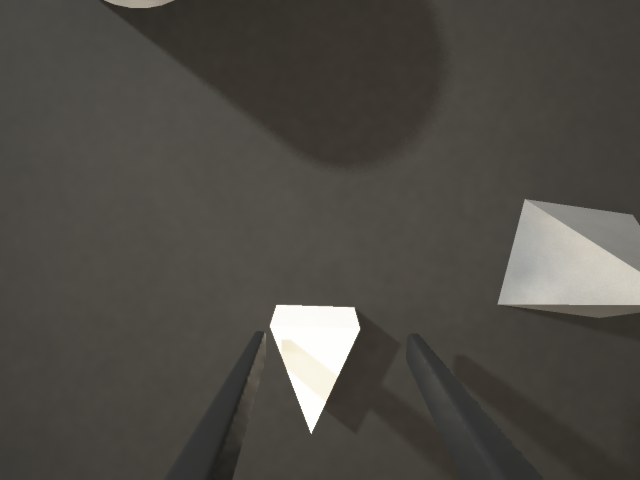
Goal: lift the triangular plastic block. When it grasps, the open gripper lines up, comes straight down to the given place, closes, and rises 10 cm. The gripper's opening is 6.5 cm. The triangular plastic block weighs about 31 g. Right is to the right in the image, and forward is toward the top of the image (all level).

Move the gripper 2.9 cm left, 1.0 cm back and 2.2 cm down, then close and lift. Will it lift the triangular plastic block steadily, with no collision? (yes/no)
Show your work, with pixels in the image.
Open fingertips: [218, 341] and [340, 343]
Their height above the table: 1.3 cm
Way in: a finger hits the triangular plastic block at [342, 366].
Answer: no
